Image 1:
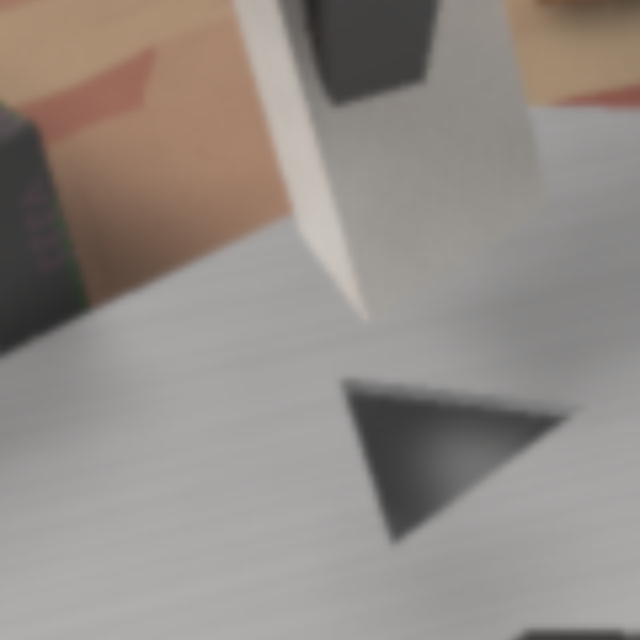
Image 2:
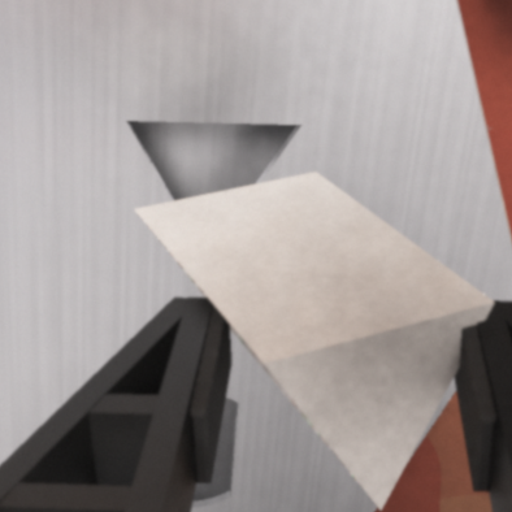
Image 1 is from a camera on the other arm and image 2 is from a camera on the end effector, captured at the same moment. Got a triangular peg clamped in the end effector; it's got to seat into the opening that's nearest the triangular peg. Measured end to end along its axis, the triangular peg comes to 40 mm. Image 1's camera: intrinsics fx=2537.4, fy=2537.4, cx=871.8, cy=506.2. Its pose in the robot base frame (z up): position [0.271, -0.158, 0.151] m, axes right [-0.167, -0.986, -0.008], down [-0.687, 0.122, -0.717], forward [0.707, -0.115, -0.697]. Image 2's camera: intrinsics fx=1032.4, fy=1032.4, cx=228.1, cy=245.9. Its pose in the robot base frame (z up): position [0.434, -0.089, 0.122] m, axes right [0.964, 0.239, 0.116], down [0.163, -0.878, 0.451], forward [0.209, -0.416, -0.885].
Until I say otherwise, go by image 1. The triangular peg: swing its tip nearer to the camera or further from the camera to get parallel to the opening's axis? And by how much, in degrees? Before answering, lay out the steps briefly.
If it were straight, the triangular peg would be seen about 52° from end-on
It's seen about 67° from end-on
Its tail end leans 67 - 52 = 15° further from the camera, so its tip points nearer to the camera
Final answer: further, 15°
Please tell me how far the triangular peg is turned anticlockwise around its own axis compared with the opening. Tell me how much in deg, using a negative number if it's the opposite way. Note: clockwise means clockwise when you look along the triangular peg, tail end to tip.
6
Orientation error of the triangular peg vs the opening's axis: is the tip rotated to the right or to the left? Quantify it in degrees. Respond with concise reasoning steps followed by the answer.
Tip at [406, 252]
10 mm back along its center line: [380, 154]
If it were straight, that would be at [391, 166]
The difference has a component of 9.2 px to the left
At about 11.09 px/mm, that's 9.2 / 11.09 = 0.8 mm
Its tail end leans asin(0.8 / 10) = 5° that way, so its tip points to the right
Final answer: right, 5°
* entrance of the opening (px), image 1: [439, 441]
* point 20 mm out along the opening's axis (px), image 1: [412, 286]
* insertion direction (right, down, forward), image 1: [0.01, 0.72, 0.70]
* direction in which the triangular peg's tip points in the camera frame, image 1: [0.15, 0.85, 0.51]
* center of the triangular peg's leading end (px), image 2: [230, 240]
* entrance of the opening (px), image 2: [212, 170]
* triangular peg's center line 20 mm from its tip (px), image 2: [296, 307]
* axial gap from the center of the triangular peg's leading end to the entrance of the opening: 24.1 mm
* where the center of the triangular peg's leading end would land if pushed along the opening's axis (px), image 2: [212, 170]
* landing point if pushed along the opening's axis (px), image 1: [439, 441]
